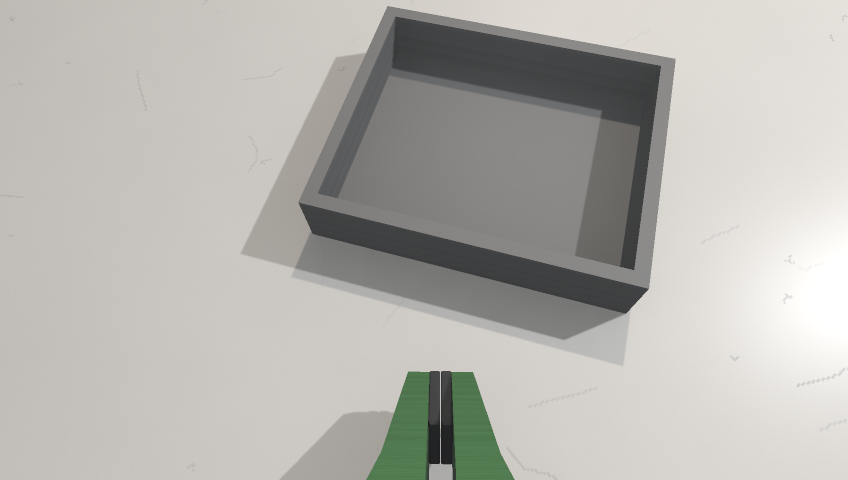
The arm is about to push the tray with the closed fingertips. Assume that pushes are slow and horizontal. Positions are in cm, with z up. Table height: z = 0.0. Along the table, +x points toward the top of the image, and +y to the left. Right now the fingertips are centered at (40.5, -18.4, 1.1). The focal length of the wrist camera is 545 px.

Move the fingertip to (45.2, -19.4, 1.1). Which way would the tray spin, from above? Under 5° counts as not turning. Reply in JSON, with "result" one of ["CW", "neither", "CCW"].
{"result": "neither"}

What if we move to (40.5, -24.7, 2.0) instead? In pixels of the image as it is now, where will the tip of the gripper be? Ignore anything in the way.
(727, 380)

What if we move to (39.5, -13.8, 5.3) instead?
(162, 401)
